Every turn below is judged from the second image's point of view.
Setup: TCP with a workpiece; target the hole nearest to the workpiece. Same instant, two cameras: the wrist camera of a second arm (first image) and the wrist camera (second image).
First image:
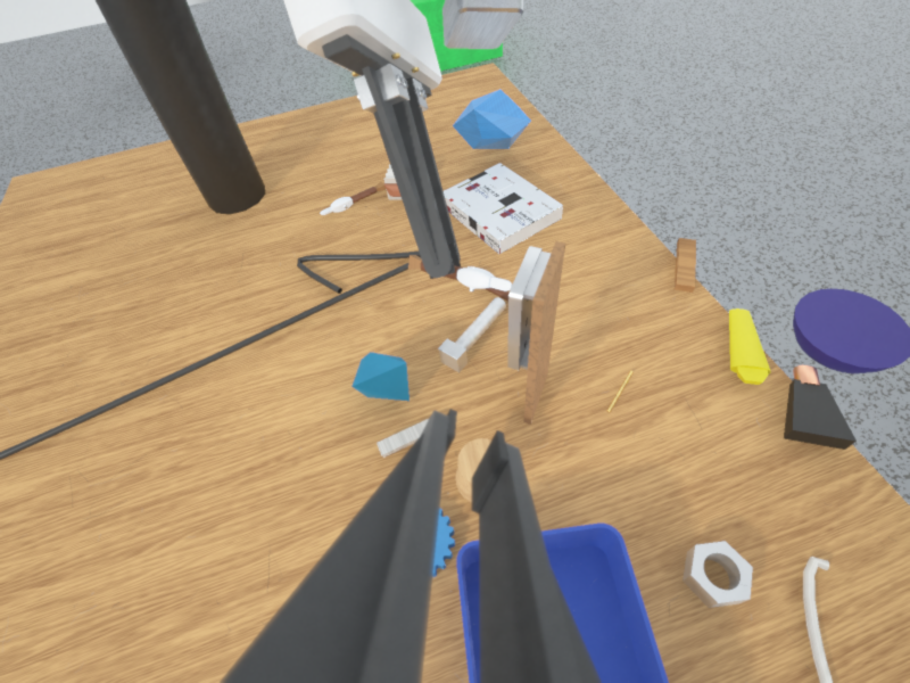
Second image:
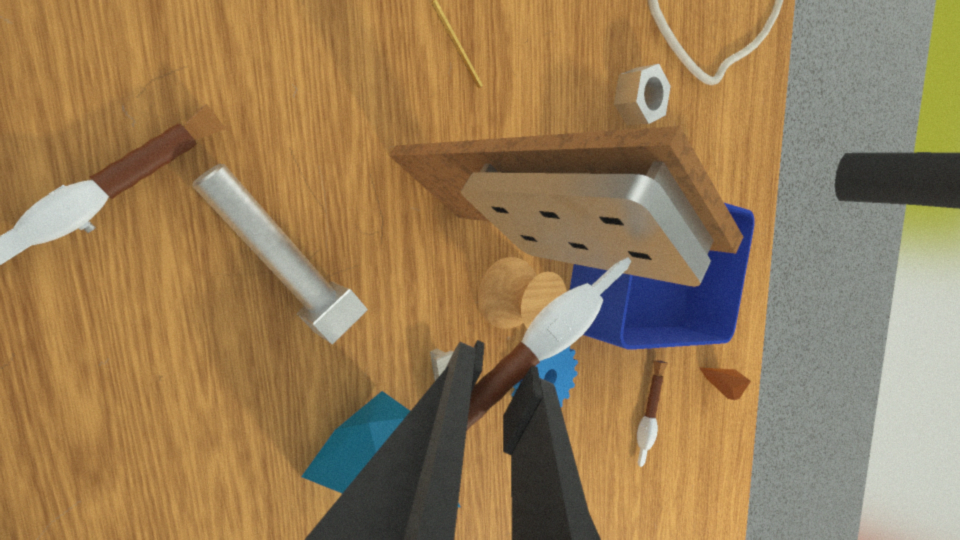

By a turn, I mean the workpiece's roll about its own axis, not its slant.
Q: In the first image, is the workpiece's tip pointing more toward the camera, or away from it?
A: toward
